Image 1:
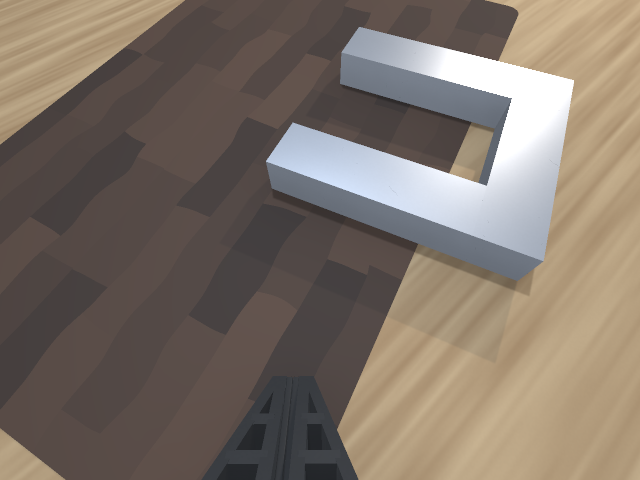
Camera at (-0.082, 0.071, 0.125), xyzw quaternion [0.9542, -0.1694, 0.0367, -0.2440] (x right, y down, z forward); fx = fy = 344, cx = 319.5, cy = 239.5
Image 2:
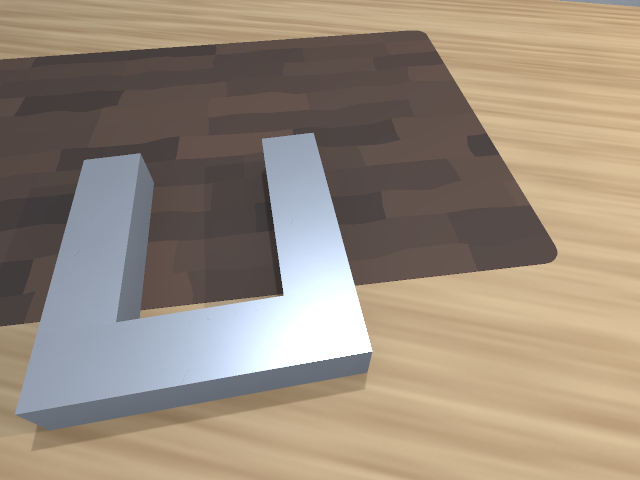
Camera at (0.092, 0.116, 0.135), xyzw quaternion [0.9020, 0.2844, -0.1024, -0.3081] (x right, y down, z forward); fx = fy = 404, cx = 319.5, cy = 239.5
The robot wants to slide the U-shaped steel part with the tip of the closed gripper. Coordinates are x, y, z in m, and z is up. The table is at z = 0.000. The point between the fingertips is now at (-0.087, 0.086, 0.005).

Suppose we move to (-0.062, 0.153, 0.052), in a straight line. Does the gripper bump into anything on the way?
No

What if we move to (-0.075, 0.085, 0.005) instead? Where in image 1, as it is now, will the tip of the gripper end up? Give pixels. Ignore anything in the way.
(330, 371)

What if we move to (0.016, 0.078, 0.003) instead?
(569, 302)
